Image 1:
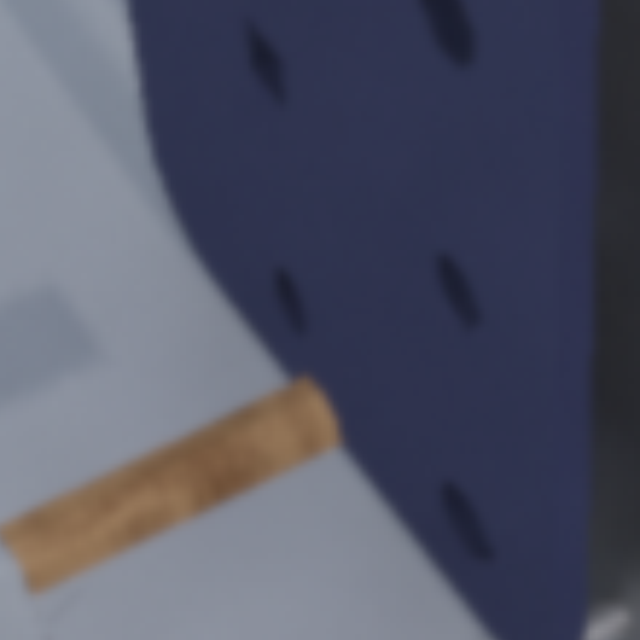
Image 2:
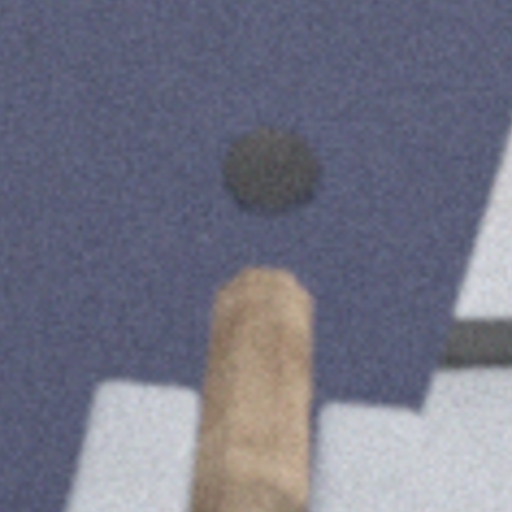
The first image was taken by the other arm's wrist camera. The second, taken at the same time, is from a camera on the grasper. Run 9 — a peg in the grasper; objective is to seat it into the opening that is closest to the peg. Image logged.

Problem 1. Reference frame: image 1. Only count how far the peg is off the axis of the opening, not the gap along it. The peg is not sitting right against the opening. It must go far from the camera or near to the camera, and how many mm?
Near to the camera, by 3.6 mm.
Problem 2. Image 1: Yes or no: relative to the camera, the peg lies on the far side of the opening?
Yes
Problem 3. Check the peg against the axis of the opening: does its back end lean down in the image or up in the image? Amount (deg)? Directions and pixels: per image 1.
0.0 deg
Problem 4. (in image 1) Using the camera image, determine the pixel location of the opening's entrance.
[455, 294]
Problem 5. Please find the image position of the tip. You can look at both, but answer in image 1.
[319, 412]
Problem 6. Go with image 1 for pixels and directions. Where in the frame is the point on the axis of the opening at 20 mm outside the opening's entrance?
[278, 380]
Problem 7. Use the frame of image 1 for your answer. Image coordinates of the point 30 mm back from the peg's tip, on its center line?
[47, 546]
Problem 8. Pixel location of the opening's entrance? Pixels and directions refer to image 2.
[270, 175]
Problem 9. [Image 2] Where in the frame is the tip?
[262, 313]
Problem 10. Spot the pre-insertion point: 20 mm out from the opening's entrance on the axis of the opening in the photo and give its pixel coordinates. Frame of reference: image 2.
[263, 259]
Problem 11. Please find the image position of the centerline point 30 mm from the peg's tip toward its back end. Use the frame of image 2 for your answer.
[249, 489]
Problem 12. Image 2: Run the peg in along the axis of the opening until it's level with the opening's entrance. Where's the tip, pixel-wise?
[268, 239]
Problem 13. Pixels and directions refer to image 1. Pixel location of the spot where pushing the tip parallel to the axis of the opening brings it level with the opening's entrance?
[464, 341]
